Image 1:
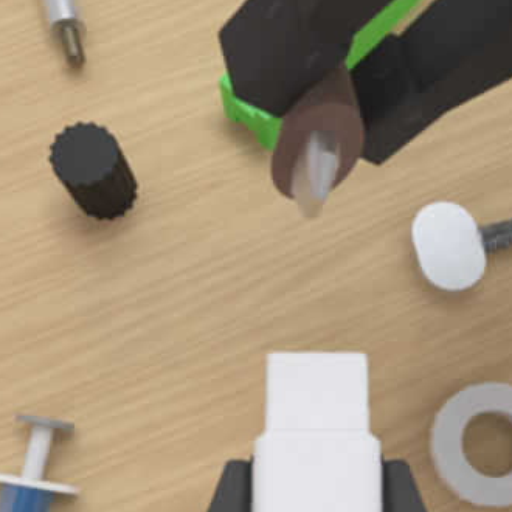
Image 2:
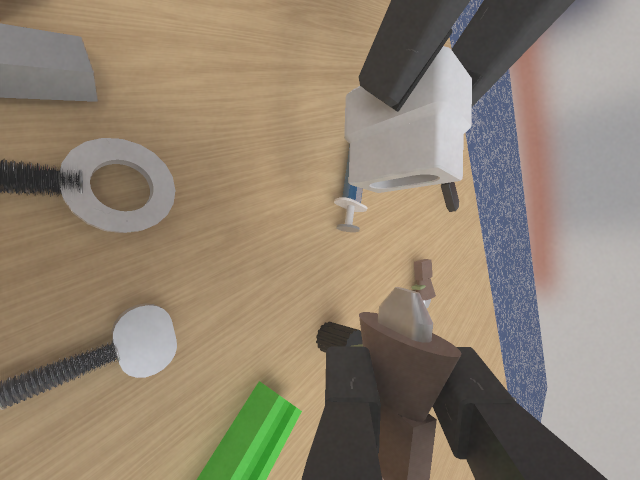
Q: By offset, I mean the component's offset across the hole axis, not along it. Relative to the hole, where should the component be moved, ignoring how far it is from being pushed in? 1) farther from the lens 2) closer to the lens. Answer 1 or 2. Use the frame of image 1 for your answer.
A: 1
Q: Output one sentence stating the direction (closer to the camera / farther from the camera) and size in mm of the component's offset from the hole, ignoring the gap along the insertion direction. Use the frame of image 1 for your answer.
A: The component is 1.7 mm closer to the camera.
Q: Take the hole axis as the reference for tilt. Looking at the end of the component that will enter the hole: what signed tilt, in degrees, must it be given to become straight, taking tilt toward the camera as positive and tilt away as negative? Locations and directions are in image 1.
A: -4.9°
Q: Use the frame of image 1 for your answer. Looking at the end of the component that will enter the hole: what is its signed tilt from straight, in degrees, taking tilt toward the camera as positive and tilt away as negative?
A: 4.9°
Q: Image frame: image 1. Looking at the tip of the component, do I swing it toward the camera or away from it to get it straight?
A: Away
